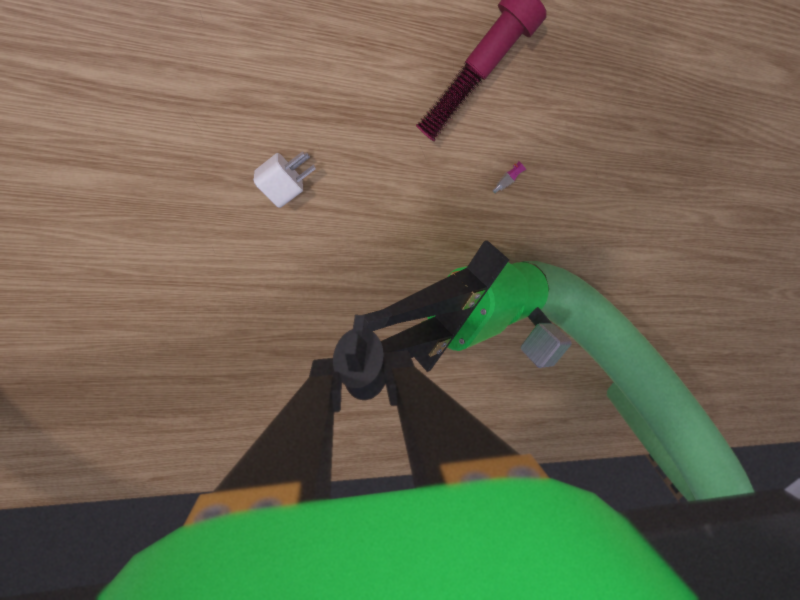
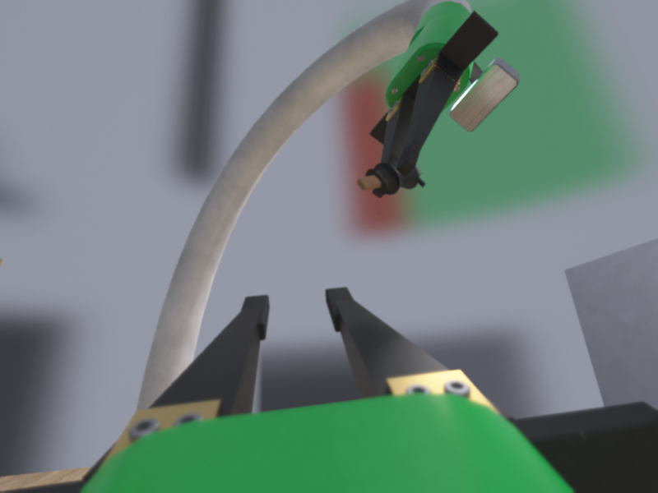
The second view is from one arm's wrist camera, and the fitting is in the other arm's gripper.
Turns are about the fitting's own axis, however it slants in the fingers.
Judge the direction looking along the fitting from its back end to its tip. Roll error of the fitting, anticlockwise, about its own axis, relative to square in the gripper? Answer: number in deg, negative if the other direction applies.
-12

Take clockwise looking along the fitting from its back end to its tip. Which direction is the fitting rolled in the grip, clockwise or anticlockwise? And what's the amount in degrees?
Clockwise, 12°

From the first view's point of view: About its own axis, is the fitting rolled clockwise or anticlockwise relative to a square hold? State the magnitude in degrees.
Clockwise, 12°

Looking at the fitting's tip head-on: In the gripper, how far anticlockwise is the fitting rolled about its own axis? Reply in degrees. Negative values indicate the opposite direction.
12
